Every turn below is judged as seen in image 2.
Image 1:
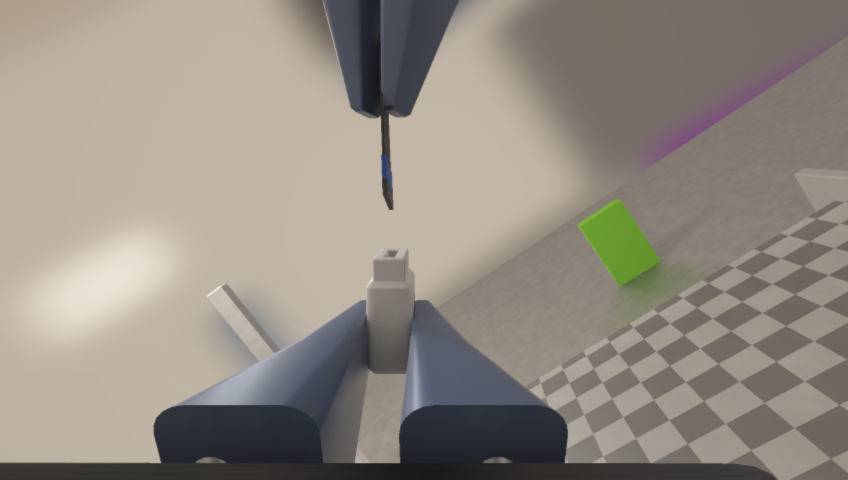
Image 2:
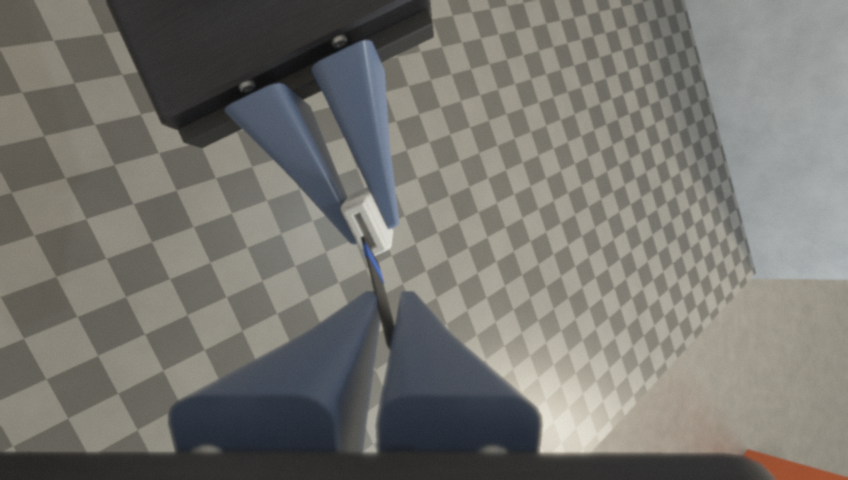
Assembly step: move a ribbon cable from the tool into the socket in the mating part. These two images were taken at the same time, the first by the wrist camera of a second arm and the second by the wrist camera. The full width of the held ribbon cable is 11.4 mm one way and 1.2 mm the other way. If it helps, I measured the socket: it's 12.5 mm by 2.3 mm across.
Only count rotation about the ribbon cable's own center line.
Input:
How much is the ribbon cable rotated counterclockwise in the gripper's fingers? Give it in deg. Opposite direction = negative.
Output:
19
